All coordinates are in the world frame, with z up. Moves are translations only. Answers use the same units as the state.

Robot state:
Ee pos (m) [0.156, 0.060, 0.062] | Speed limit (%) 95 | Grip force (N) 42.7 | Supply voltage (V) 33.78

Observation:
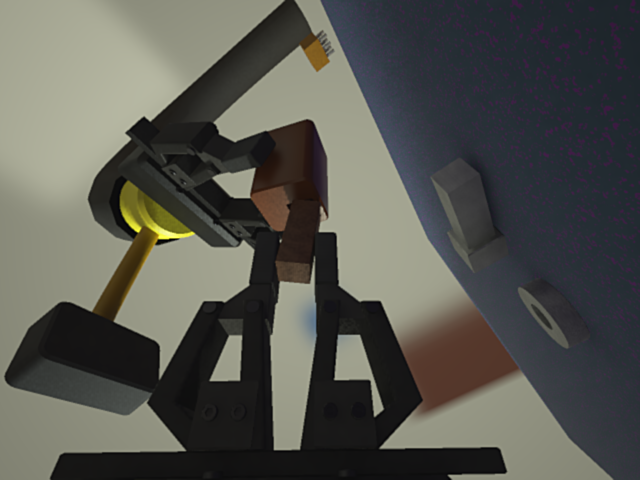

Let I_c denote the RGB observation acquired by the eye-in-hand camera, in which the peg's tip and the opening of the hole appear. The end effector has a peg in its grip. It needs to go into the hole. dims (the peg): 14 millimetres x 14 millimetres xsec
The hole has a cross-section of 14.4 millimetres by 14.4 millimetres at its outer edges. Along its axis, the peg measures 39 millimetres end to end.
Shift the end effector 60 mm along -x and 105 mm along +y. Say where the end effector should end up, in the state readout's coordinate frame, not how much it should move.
[0.096, 0.165, 0.062]
